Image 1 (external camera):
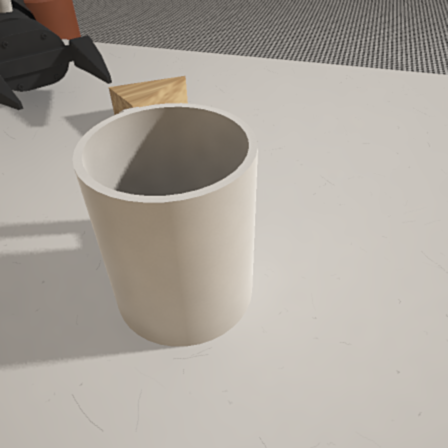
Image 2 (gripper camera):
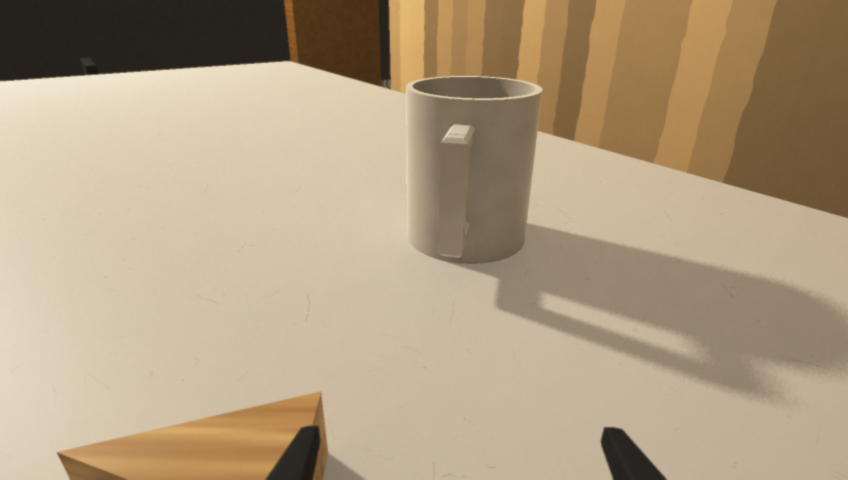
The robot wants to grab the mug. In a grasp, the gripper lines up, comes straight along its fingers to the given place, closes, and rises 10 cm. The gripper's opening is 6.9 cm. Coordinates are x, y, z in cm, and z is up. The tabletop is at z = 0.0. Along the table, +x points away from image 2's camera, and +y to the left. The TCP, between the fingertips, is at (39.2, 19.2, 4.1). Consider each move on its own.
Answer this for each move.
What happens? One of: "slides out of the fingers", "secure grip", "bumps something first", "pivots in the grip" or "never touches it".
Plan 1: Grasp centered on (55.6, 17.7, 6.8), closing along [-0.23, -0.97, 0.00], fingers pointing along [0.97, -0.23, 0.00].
secure grip
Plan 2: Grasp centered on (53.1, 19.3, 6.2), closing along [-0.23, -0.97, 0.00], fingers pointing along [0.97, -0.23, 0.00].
secure grip
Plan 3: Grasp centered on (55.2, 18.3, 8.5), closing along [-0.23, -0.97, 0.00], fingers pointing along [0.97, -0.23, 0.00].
slides out of the fingers
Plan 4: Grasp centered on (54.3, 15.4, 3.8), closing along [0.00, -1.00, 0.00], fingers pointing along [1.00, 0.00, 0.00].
bumps something first
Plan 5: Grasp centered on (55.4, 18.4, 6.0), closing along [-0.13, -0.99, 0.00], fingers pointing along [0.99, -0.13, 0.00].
secure grip
